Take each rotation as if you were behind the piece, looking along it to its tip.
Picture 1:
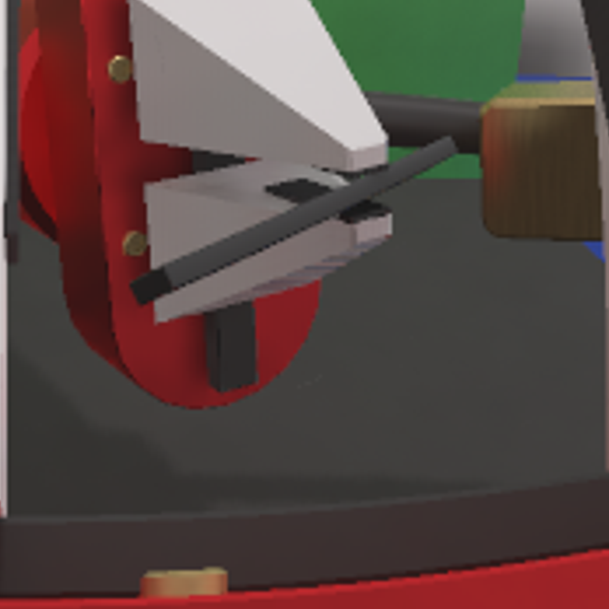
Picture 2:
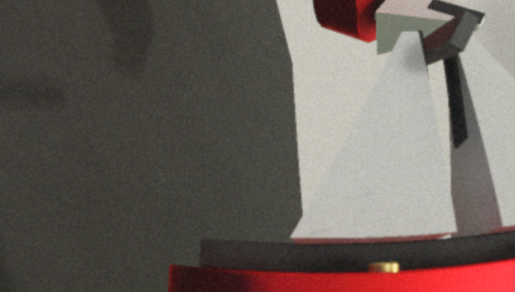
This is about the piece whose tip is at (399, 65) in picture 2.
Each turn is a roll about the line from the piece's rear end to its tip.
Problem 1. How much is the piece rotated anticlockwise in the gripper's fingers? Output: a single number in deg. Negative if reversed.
-29

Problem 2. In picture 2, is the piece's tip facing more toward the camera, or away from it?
Away
